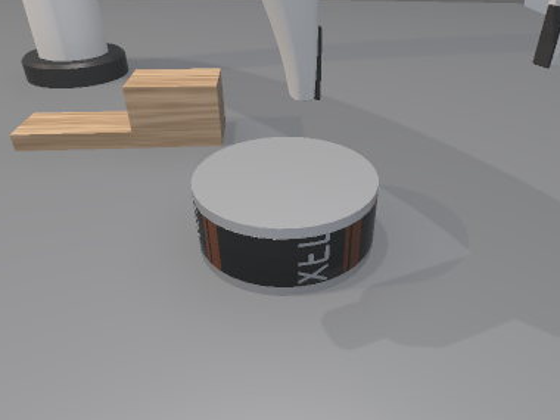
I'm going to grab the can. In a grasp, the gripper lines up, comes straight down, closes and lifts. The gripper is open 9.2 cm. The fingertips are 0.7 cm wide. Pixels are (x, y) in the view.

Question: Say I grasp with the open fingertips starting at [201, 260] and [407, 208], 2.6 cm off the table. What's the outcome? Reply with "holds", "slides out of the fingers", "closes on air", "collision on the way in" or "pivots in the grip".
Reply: slides out of the fingers
